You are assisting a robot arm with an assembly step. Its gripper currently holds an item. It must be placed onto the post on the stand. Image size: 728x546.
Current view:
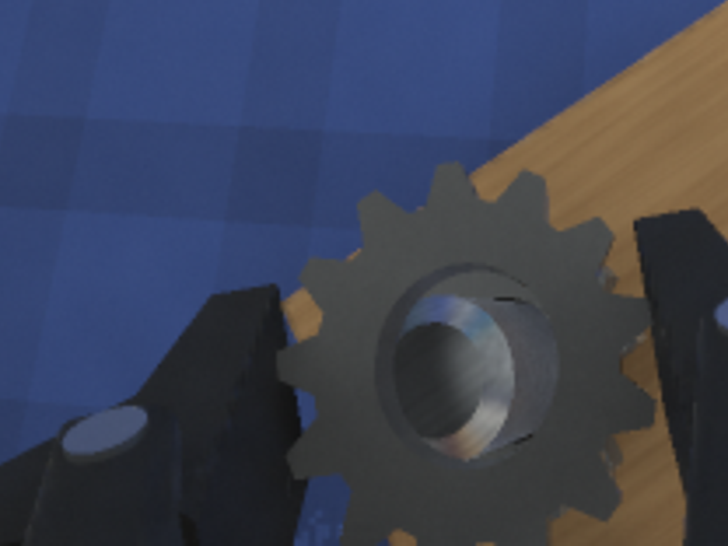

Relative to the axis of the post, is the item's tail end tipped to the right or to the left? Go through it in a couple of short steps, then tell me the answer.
Leading end at [477, 363]
10 mm back along its center line: [465, 363]
If it were straight, that would be at [447, 366]
The difference has a component of 17.9 px to the right
At about 14.08 px/mm, that's 17.9 / 14.08 = 1.3 mm
Its tail end leans asin(1.3 / 10) = 7° that way, so its leading end points to the left
So: right

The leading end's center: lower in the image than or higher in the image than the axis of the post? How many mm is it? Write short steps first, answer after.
Leading end at [477, 363], post at [433, 379]
Gap along the axis ≈ 3.7 mm
Pushed straight on, it lands at [487, 362]
Its miss has a component of 17.9 px toward the top of the picture
Scale that way ≈ 14.31 px/mm
Offset = 17.9 / 14.31 = 1.3 mm
So: 1.3 mm higher

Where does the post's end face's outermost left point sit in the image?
[383, 379]

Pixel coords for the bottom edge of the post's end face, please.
[431, 439]
